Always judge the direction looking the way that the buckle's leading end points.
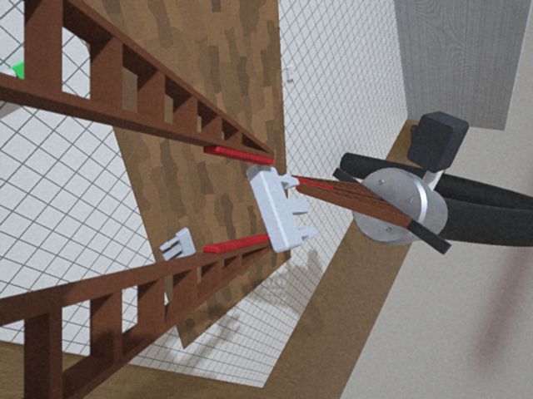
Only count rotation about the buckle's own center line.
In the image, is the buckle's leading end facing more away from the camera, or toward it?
away

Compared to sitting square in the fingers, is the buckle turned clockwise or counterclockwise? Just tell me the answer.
counterclockwise

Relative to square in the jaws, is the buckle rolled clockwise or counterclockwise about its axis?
counterclockwise
